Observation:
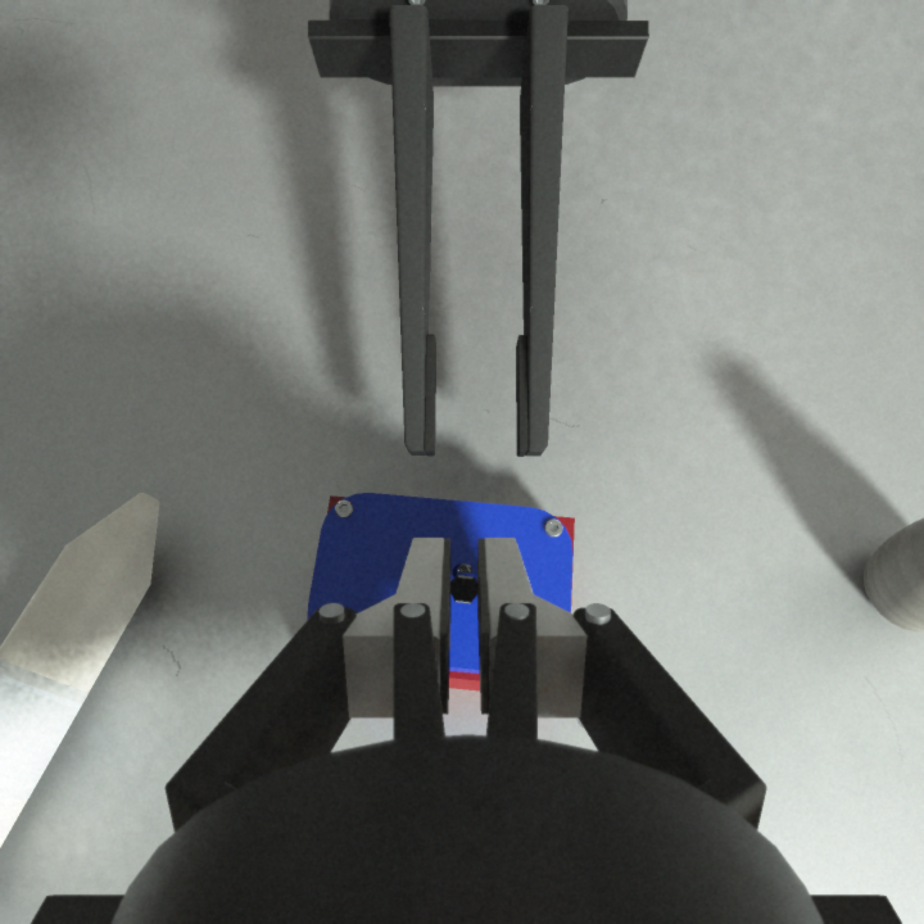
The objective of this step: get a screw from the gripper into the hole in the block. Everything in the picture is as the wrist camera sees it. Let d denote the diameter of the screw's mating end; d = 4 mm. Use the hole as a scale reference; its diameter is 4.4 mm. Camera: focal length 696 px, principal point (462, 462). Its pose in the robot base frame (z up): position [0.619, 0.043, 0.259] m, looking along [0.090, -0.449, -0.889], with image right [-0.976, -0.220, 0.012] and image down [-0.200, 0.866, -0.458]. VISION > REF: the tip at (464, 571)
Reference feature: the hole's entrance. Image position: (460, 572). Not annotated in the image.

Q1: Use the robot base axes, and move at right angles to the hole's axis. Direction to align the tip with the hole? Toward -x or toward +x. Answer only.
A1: +x
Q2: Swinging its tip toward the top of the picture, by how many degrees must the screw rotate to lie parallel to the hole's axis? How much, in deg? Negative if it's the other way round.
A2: -24
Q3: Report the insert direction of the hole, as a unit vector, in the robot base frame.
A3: [0.01, -0.11, -0.99]
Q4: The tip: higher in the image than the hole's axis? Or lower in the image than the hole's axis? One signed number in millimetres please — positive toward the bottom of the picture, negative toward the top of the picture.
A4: 0.5
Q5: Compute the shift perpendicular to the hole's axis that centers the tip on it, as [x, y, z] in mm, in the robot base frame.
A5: [1.1, -0.2, 0.0]
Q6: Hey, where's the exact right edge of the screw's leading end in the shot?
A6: (472, 571)
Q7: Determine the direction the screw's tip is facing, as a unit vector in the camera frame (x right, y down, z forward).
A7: [0.01, -0.06, 1.00]
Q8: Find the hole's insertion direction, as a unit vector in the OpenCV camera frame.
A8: [0.00, 0.36, 0.93]
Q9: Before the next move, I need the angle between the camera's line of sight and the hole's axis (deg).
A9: 12
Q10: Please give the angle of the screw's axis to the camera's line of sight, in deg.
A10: 12
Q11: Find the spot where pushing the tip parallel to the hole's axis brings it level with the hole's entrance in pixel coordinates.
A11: (464, 574)
